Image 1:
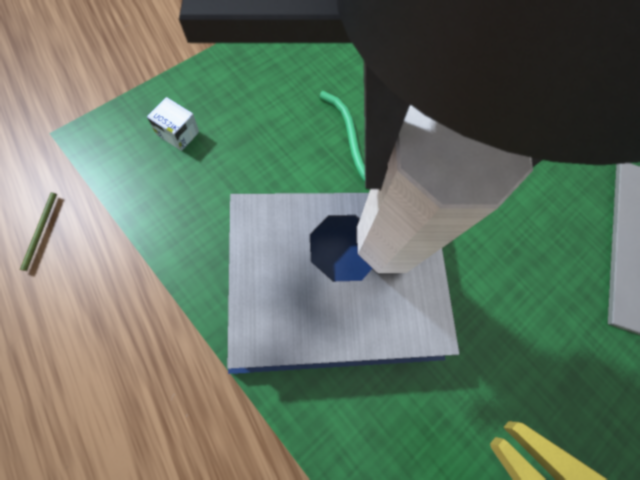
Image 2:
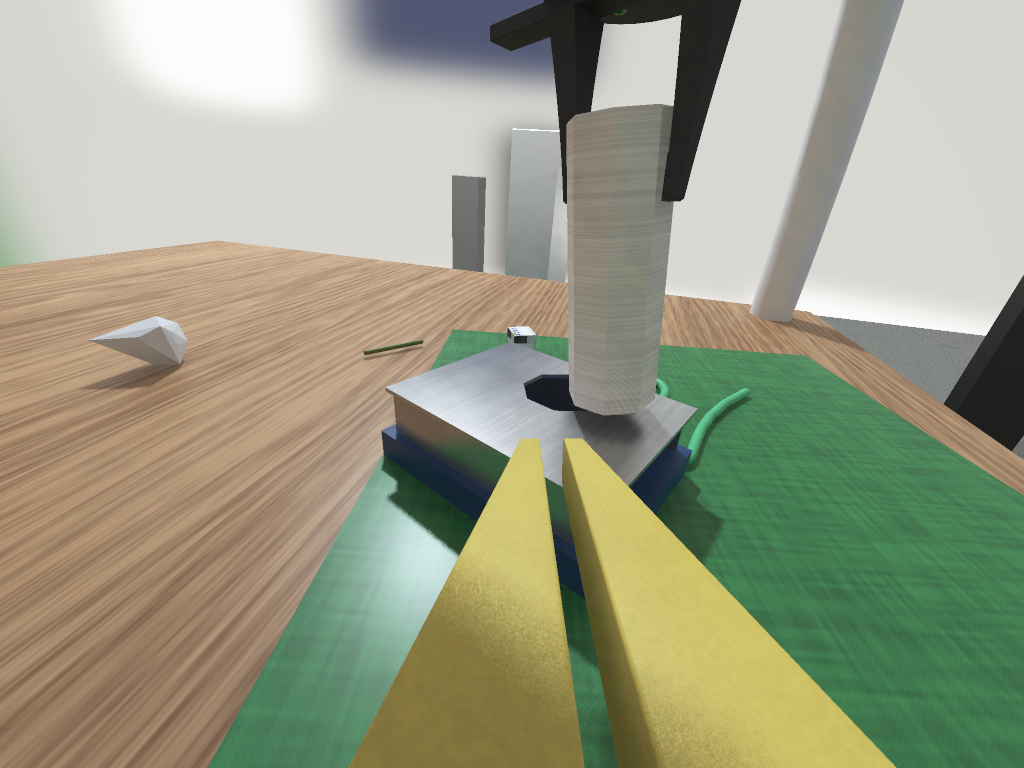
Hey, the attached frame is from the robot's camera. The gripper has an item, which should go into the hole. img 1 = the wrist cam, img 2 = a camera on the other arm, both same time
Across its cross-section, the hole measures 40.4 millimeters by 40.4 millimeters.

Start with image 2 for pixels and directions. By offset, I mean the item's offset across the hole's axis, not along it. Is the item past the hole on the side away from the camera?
No

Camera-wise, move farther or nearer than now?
Farther

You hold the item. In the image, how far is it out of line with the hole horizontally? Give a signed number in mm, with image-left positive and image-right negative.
-23.3 mm

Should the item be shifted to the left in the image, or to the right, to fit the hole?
It should be shifted to the left.

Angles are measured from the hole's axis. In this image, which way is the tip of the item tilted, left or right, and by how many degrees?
Right, 7.4 degrees
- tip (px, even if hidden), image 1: (390, 240)
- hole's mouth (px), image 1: (344, 247)
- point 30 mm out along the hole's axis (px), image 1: (354, 229)
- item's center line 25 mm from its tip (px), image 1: (399, 229)
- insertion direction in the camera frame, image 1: [-0.10, 0.31, 0.94]
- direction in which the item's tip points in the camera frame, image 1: [0.00, 0.24, 0.97]
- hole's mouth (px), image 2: (563, 391)
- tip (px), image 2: (610, 395)
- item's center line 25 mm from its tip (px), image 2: (612, 347)
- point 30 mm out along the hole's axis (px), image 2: (570, 336)
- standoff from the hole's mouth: 6.8 mm
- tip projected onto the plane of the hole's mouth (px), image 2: (607, 408)
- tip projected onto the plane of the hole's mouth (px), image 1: (387, 244)
